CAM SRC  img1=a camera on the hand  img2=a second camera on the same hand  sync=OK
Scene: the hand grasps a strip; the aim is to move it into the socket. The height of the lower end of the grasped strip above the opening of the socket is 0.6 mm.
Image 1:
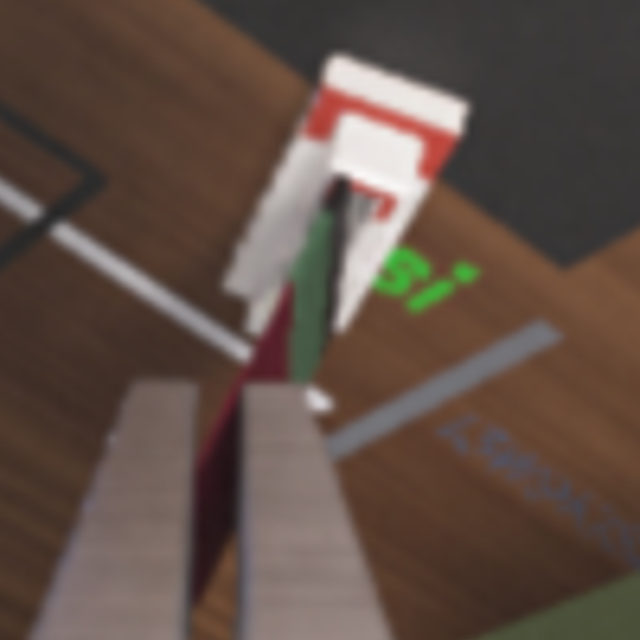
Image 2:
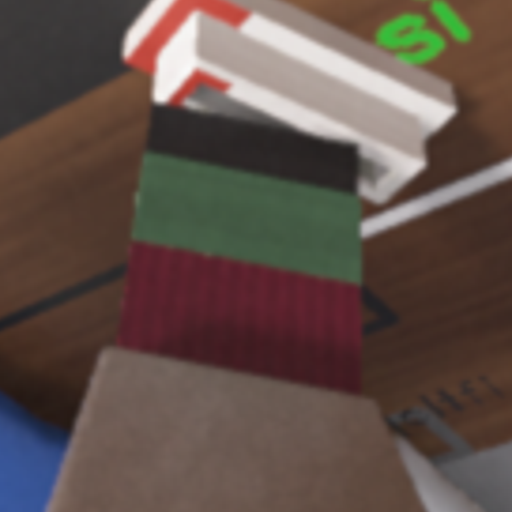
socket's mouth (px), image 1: (322, 267)
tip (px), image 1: (340, 248)
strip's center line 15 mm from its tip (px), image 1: (258, 413)
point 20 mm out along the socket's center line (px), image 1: (269, 504)
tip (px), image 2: (256, 125)
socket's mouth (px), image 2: (291, 138)
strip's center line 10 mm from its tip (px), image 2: (246, 263)
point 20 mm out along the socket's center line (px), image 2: (296, 414)
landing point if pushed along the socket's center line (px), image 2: (256, 118)
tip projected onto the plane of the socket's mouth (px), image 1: (342, 241)
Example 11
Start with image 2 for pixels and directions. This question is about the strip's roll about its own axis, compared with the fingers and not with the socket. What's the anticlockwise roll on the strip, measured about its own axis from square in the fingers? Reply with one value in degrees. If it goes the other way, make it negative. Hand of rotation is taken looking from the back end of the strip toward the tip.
0
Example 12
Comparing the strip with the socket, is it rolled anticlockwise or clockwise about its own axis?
anticlockwise
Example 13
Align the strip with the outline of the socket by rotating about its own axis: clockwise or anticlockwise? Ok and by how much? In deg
16° clockwise
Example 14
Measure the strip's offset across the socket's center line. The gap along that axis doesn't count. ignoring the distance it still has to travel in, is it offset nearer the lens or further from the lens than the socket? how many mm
nearer the lens, 2.0 mm
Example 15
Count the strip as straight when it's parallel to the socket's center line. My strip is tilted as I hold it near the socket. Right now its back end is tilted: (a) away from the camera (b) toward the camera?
a
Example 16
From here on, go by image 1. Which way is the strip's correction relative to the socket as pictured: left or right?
Left
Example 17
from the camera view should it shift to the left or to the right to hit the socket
to the left
